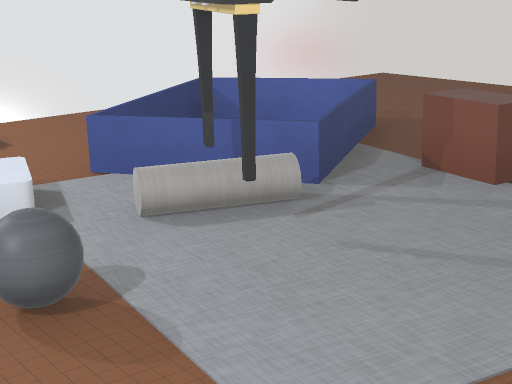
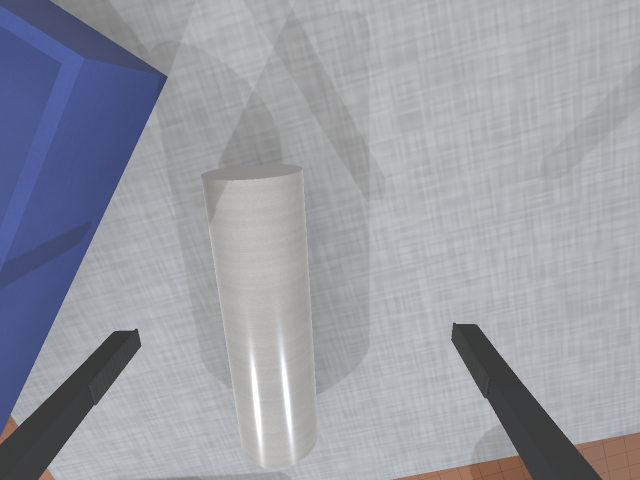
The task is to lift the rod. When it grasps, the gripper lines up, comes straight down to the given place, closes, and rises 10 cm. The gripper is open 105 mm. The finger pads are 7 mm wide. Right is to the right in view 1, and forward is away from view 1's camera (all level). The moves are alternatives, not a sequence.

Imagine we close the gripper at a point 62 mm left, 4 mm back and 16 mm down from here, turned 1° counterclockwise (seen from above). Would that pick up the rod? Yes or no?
Yes

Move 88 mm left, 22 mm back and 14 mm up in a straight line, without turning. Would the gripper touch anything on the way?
No

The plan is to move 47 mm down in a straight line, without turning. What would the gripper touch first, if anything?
The table
